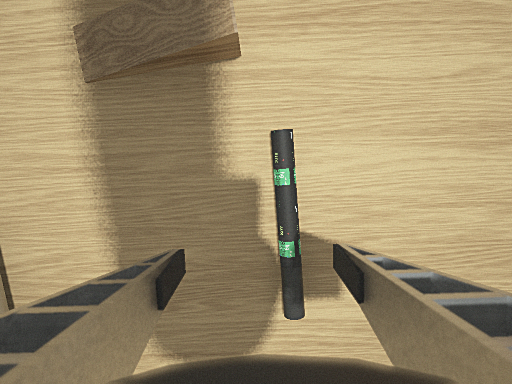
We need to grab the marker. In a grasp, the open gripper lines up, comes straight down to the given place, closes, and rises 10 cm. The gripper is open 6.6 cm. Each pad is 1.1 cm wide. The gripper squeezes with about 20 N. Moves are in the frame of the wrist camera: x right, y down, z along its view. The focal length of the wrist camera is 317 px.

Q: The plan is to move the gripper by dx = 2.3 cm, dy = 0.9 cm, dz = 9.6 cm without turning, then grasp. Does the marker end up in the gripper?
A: Yes.

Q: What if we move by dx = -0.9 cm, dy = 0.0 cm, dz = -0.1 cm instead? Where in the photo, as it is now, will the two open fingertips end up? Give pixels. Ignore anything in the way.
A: (164, 261) and (313, 256)

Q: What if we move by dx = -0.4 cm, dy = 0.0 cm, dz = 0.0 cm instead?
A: (177, 260) and (324, 255)

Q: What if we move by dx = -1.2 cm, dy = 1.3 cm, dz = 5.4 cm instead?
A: (185, 263) and (292, 259)

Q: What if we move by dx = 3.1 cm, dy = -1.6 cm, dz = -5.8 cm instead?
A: (253, 248) and (502, 240)

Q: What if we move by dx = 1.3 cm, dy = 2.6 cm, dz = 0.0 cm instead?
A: (214, 317) and (361, 312)

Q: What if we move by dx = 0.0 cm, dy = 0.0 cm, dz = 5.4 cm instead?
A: (204, 241) and (311, 238)

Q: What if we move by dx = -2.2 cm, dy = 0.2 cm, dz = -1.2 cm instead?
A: (126, 271) and (287, 265)
